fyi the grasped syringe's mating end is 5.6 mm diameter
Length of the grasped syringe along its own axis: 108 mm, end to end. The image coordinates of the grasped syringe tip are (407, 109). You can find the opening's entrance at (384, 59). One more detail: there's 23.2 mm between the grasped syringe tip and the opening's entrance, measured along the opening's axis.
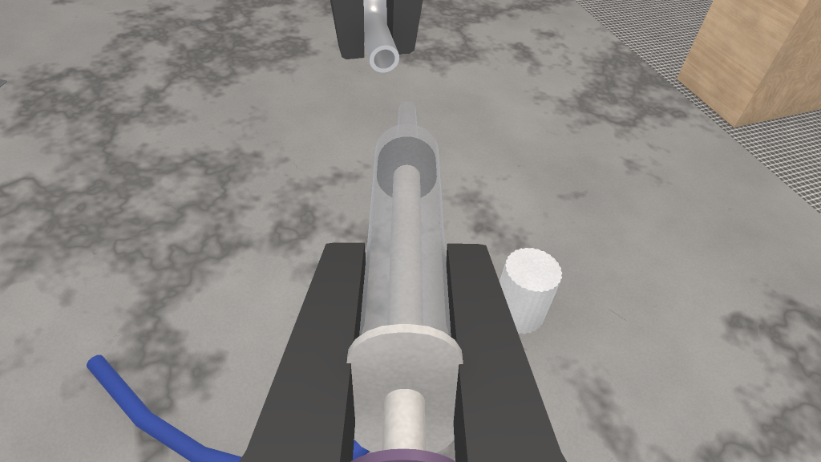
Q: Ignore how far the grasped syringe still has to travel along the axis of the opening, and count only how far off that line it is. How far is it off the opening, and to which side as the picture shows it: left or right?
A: 1.1 mm to the right
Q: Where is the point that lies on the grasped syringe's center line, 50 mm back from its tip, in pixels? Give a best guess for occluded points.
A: (406, 223)
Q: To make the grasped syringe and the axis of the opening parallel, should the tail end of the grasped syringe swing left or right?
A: Right
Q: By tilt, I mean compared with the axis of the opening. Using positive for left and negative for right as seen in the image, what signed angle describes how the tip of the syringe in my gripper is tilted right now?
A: -10°
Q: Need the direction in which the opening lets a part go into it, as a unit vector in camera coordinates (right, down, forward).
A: [-0.22, -0.71, 0.67]
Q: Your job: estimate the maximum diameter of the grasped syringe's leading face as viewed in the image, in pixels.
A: 17 px
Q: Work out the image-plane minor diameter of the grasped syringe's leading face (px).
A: 15 px
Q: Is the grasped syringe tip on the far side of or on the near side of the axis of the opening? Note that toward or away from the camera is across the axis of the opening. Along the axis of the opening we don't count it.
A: Far side
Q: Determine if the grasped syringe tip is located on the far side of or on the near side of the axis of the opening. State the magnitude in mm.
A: Far side, 2.1 mm
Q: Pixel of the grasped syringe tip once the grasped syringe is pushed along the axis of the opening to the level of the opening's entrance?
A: (390, 63)
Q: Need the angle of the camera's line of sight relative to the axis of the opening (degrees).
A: 32 degrees
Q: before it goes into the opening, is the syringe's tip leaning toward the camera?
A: no
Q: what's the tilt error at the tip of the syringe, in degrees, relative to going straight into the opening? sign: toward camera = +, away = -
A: -11°
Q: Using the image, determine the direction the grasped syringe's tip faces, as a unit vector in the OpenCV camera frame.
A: [0.00, -0.62, 0.78]
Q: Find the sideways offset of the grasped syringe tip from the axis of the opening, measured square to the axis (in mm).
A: 2.4 mm
